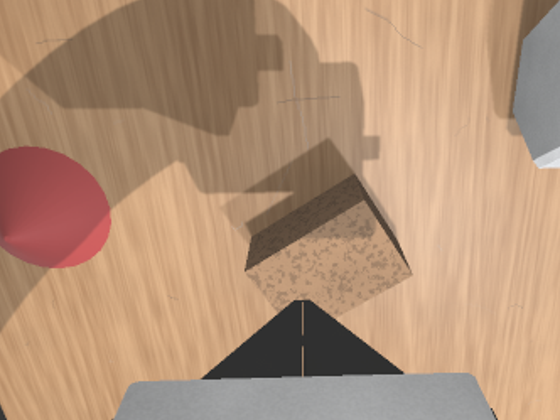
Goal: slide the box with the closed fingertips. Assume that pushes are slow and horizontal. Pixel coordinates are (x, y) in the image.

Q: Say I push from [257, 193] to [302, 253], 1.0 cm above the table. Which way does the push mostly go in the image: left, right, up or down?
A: down

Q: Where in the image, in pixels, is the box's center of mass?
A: [327, 255]

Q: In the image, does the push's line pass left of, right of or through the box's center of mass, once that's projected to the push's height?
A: Left of it

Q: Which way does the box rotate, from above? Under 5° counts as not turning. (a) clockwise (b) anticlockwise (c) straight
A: b
